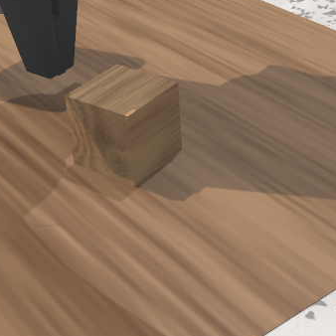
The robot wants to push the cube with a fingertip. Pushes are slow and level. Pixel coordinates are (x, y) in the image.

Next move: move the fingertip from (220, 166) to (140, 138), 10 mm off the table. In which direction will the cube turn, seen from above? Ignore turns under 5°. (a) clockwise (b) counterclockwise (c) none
c

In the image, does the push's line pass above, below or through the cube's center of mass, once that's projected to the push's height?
Through it

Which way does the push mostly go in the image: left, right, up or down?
left
